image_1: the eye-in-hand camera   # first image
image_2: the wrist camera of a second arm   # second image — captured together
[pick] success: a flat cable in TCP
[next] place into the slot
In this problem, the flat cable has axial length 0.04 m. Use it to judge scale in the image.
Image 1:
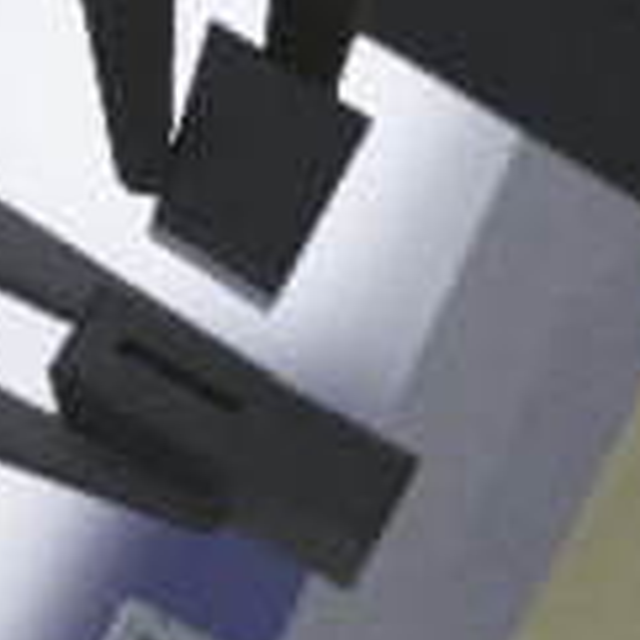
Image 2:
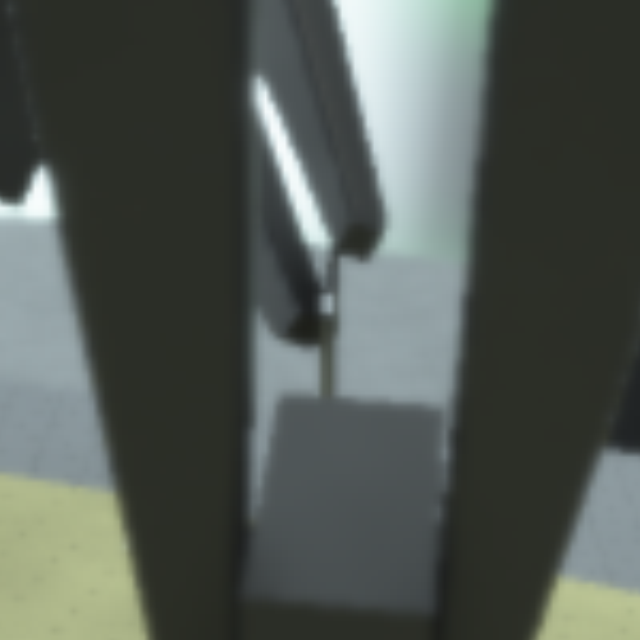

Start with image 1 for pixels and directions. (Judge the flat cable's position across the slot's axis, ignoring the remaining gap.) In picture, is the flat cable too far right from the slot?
Yes

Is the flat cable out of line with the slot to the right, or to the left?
right

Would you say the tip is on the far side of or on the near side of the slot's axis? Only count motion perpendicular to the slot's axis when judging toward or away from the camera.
Far side

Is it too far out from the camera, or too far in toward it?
Too far out from the camera, 1.8 mm.

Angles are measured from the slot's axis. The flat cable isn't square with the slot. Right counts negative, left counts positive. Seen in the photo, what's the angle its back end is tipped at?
-7°

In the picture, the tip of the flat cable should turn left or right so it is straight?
right

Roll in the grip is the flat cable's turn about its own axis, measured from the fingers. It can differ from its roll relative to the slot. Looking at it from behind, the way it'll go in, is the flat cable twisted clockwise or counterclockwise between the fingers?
clockwise

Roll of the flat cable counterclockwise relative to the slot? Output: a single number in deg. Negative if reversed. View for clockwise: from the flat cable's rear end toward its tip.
-3

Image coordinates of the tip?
(209, 272)

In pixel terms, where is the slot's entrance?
(178, 374)

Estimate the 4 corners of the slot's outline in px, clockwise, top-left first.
(124, 337), (239, 400), (233, 411), (117, 348)

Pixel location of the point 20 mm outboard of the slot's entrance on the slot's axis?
(177, 306)

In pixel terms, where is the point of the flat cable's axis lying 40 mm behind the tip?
(290, 73)

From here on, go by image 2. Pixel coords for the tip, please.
(326, 390)

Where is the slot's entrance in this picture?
(345, 543)

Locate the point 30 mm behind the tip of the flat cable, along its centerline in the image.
(335, 264)

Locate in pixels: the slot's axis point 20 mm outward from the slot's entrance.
(363, 399)

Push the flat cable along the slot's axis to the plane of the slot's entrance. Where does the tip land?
(301, 557)

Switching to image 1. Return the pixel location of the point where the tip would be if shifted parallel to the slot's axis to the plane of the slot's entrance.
(205, 356)
